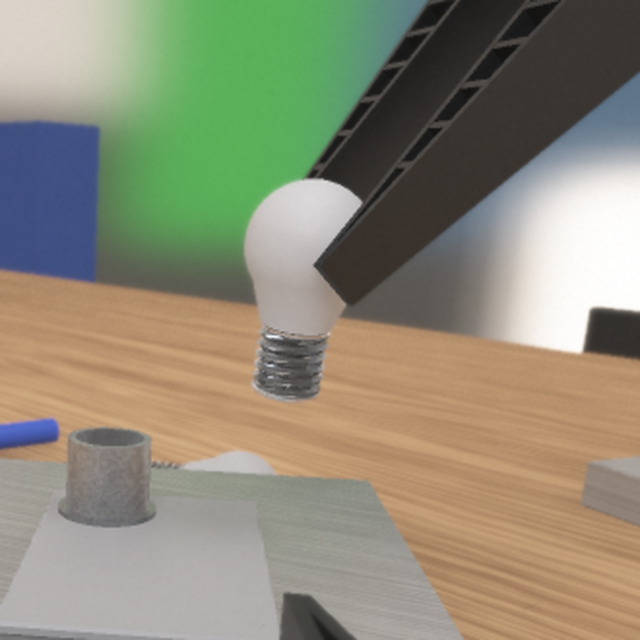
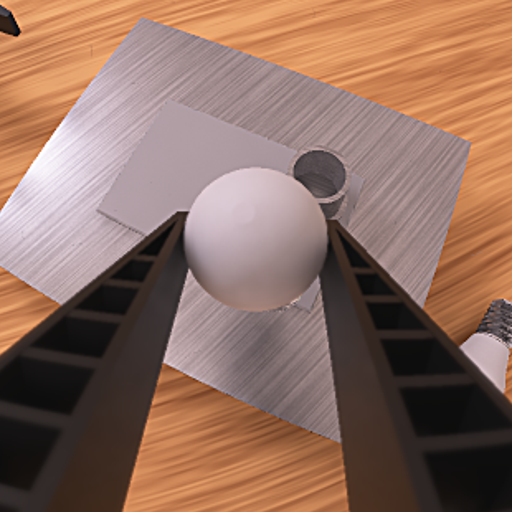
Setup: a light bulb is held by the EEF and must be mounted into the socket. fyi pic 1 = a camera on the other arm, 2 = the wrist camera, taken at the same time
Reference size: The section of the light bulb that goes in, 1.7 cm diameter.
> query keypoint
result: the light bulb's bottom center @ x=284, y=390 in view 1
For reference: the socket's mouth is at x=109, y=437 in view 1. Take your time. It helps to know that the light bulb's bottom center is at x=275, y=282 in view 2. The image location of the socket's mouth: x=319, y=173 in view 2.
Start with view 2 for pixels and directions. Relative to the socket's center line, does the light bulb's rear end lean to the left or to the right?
left
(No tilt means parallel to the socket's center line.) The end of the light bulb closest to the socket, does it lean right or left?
It leans right.
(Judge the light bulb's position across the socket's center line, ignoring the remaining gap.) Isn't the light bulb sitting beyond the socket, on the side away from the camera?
No
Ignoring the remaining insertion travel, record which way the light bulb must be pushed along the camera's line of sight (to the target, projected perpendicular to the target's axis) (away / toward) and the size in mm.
Away, 42.1 mm
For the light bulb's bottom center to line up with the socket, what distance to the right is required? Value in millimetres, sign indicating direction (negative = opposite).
3.8
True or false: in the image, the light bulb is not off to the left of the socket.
False
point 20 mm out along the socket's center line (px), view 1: x=112, y=357
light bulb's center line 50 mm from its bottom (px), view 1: x=320, y=181
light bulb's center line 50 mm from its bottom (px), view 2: x=243, y=212
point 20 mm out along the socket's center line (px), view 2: x=328, y=143
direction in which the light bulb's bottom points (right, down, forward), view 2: [0.18, 0.49, 0.85]
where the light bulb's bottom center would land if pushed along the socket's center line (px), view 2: x=272, y=293
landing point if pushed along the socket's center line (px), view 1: x=280, y=444
